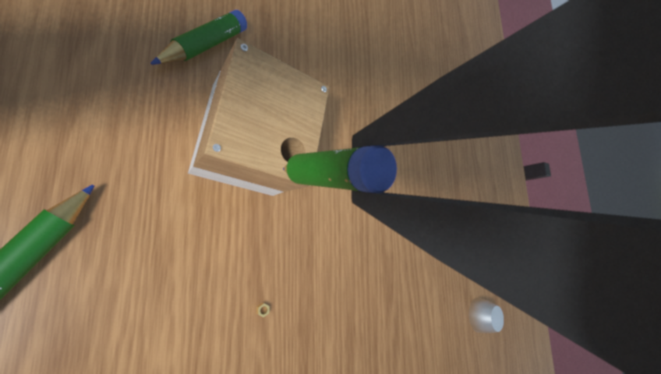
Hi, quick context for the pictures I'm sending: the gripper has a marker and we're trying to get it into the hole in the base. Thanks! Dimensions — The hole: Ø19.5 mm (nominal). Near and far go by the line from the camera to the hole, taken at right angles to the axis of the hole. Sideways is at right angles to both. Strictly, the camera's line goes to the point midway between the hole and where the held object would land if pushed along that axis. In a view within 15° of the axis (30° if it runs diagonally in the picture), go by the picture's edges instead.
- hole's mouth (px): [293, 150]
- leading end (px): [284, 168]
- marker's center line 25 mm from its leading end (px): [300, 168]
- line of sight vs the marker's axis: 22°
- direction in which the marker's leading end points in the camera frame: [-0.51, -0.06, 0.86]
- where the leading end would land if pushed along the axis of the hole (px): [280, 170]

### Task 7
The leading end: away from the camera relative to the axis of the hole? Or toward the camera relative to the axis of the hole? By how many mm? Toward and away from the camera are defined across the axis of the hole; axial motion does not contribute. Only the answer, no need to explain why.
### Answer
15 mm toward

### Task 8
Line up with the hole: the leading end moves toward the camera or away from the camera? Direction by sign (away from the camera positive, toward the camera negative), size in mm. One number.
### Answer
15

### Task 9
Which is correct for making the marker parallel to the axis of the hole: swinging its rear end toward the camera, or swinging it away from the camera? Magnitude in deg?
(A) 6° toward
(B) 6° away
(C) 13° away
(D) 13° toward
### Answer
B

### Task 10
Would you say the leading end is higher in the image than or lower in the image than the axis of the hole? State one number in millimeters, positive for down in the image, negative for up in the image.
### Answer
9

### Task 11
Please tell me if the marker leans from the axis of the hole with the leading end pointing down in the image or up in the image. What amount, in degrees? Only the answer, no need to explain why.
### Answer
7° up
